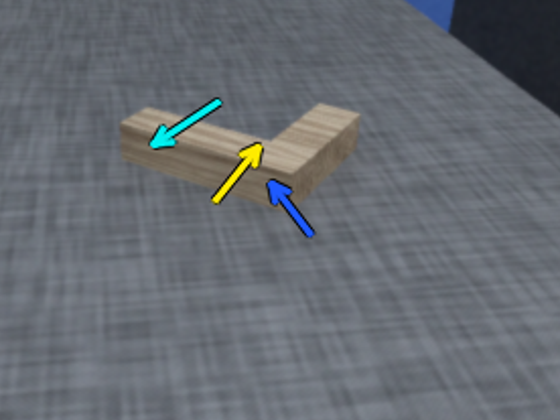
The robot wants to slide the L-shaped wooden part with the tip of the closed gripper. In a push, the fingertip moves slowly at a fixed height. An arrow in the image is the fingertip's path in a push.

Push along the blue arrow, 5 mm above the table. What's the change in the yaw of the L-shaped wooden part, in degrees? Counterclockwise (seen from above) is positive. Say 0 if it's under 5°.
0
